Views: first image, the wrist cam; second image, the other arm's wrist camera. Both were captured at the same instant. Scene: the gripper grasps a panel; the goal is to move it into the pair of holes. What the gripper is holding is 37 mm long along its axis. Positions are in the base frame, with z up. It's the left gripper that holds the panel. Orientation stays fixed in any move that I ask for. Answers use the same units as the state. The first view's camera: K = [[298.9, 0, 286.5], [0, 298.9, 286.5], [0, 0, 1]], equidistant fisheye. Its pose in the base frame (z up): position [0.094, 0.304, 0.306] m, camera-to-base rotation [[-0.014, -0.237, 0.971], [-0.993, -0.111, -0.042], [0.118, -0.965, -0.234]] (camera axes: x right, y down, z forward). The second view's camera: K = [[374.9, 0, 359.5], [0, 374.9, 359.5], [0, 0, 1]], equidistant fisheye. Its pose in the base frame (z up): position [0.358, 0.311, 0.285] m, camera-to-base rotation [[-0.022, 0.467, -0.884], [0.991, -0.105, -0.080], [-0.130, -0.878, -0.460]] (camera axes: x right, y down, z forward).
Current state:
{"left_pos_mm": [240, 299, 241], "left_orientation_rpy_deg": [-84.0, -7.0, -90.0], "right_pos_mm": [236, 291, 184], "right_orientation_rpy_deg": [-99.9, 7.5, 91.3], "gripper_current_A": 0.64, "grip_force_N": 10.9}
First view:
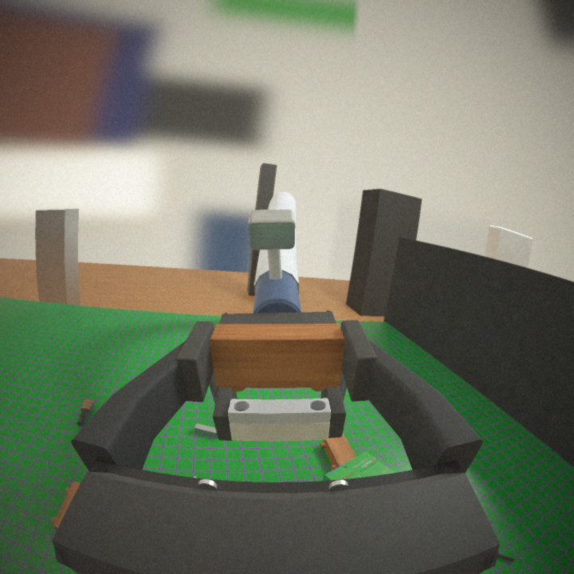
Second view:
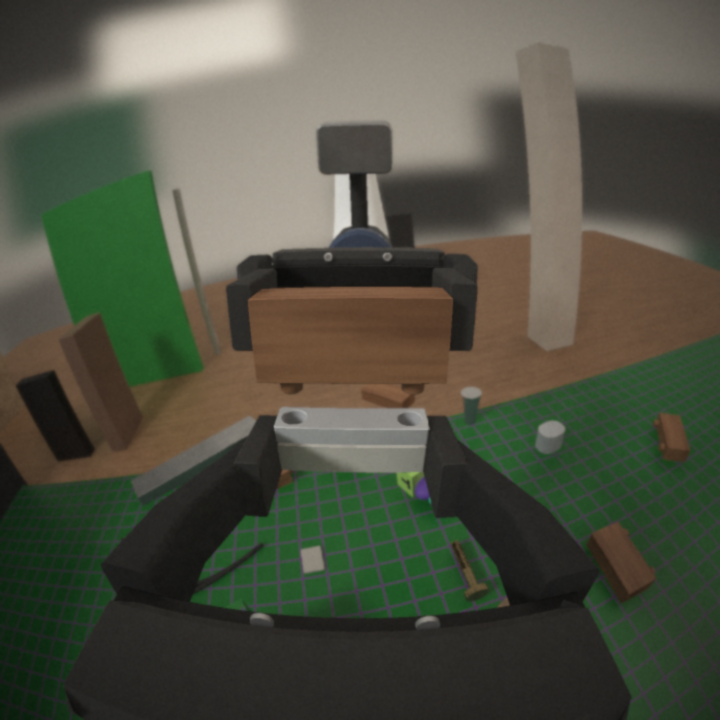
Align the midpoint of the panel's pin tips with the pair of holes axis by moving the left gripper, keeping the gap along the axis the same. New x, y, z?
[240, 299, 241]
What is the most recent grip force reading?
10.9 N
